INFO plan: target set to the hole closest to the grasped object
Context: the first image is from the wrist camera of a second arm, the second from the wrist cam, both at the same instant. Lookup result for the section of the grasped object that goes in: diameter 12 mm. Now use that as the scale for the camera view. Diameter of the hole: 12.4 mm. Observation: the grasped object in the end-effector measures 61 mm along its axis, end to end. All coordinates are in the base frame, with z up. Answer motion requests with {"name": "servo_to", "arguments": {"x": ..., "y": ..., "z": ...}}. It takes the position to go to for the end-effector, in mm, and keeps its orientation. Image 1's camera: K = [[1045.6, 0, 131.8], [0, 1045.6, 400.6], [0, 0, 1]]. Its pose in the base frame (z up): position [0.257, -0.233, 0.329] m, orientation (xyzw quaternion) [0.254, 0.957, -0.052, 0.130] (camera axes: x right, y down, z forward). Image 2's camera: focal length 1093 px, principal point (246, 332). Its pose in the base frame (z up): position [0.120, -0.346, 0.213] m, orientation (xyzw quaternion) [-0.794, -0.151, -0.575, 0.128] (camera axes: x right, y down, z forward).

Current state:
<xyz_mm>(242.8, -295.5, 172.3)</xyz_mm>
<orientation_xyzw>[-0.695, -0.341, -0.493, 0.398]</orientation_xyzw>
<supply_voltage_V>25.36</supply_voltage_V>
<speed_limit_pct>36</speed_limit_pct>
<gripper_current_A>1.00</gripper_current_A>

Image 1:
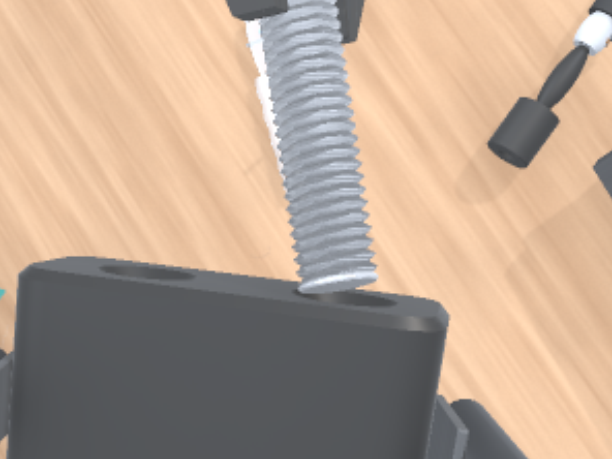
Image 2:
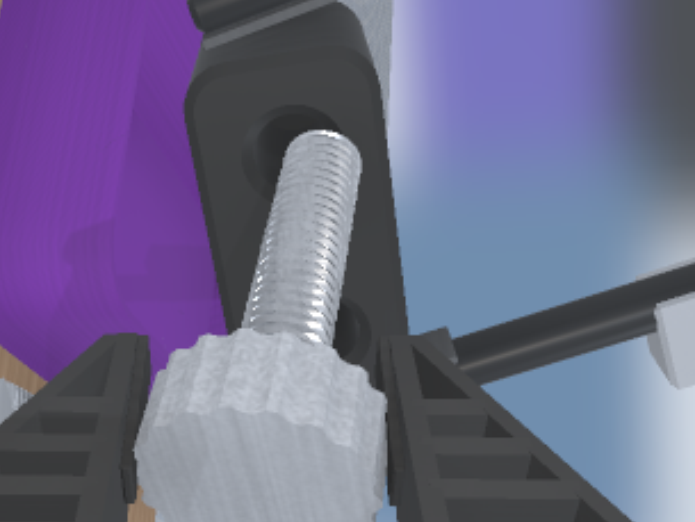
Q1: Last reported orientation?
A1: [-0.695, -0.341, -0.493, 0.398]
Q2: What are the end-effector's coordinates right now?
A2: (242.8, -295.5, 172.3)
